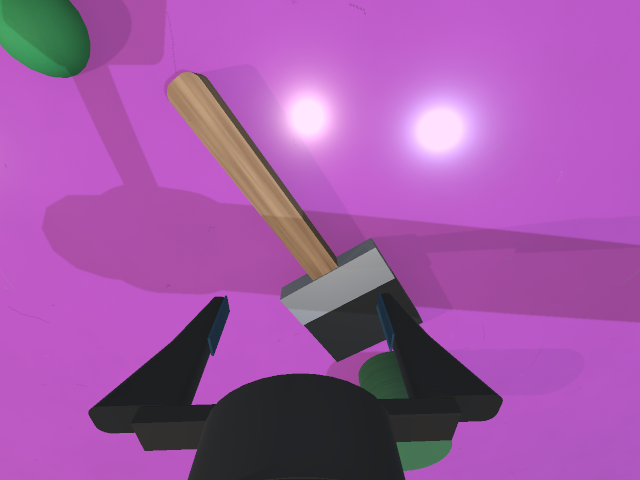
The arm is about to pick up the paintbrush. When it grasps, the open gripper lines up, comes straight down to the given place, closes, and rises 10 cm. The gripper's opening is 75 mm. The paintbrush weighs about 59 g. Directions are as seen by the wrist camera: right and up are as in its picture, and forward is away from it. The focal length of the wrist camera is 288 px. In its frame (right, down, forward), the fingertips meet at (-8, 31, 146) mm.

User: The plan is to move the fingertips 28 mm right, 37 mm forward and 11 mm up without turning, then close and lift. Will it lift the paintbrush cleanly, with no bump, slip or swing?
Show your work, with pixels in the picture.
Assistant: Open fingertips: (291, 273) and (409, 271)
Their height above the table: 7 mm
Way in: clear.
The fingers overlap it by 6 mm from their tips.
Width at the pads: 57 mm
Once gripped, the pads press on it about 30° from head-on.
Weight: about 59 g
Center of mass: (326, 270), 12 mm horizontally from the middle of where it's gripped
The pads can hold that.
Answer: Yes.
